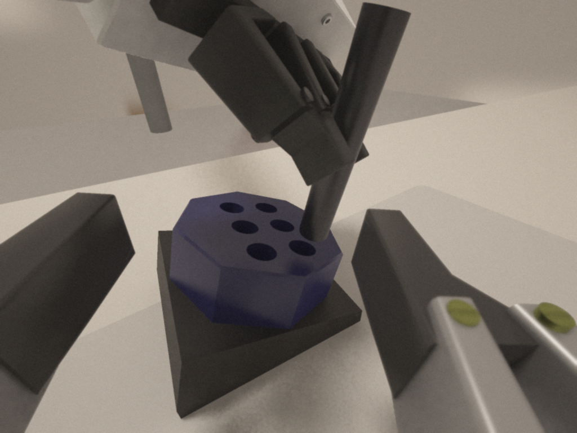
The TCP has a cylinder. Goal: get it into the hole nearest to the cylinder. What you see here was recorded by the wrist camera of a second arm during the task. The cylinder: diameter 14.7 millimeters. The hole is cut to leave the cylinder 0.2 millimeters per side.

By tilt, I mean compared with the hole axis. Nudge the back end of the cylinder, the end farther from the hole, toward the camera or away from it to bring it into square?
Away from it
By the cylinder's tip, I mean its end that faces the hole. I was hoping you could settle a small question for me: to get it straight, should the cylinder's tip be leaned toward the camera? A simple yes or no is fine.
Yes
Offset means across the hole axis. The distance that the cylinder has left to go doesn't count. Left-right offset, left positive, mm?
-3 mm
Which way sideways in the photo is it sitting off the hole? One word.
right
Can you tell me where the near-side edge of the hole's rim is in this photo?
x=299, y=254
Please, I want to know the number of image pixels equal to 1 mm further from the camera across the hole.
0.9
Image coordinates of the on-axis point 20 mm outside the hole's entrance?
x=312, y=214
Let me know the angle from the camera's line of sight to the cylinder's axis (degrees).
51 degrees
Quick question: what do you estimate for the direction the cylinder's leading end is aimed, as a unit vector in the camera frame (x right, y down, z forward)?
[-0.18, 0.77, 0.61]
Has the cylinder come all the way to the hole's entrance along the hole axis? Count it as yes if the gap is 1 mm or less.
no
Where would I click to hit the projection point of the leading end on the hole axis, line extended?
x=308, y=229
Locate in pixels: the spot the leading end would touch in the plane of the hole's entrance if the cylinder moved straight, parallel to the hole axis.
x=307, y=250
